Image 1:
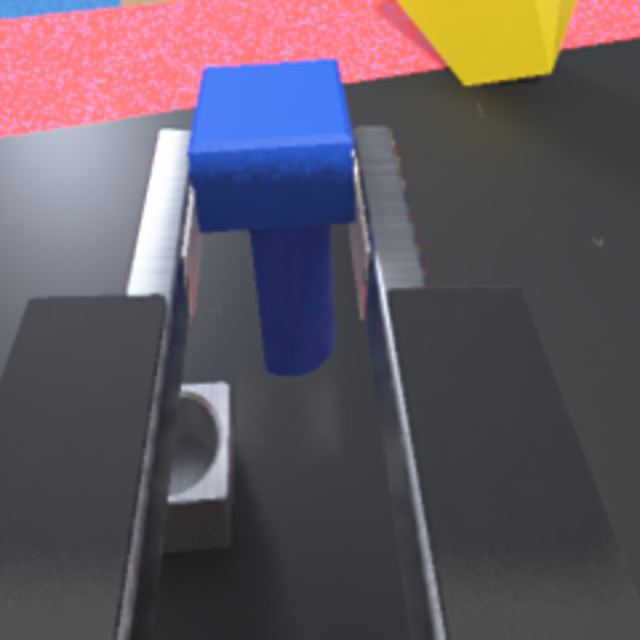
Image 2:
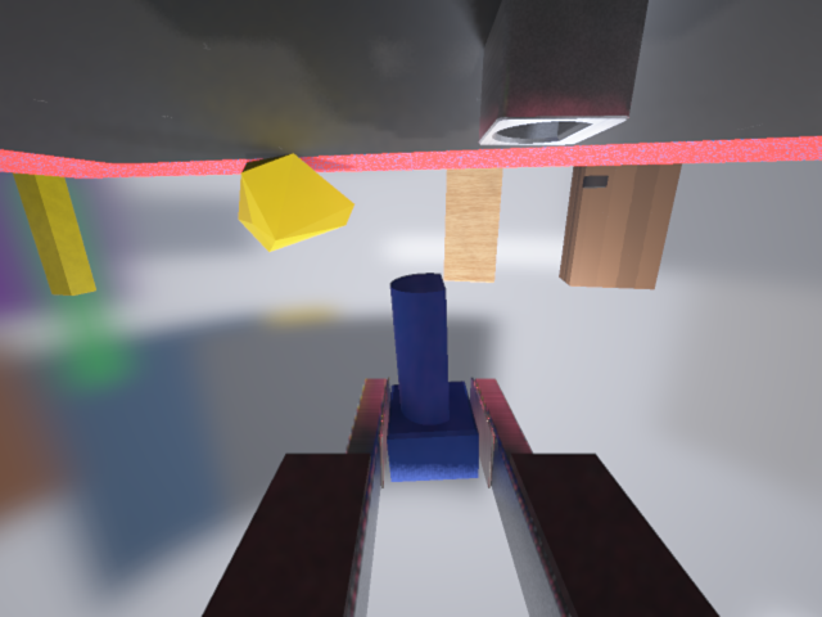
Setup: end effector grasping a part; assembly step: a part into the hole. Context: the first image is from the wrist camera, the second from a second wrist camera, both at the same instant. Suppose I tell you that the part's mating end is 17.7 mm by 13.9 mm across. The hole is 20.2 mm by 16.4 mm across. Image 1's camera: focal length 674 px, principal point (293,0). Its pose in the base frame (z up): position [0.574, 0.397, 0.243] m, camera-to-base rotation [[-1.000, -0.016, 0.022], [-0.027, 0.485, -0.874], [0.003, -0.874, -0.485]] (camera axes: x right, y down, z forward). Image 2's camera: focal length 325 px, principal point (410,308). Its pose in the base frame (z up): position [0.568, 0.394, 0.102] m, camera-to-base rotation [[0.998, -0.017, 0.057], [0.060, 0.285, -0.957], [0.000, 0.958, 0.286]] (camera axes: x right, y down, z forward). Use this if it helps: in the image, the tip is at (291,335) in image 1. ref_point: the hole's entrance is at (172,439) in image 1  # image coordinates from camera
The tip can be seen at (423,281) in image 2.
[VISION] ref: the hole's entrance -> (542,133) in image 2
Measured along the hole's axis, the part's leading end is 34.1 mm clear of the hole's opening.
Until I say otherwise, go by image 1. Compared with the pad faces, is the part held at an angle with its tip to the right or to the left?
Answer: Right
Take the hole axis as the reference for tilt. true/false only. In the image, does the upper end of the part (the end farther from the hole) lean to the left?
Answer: true
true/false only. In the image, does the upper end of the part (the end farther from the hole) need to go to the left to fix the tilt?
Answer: false
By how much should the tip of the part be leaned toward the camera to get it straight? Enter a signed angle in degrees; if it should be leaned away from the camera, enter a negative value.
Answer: -5°
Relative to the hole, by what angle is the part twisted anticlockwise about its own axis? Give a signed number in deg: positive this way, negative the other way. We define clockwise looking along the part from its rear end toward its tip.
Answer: -2
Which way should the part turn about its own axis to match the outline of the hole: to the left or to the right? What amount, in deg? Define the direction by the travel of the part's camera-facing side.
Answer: 2° right
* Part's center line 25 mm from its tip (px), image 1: (282,239)
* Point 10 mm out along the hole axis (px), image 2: (537,181)
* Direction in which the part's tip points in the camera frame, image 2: [-0.06, -0.93, -0.36]
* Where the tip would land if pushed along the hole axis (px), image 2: (425,134)
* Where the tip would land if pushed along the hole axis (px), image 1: (290,432)
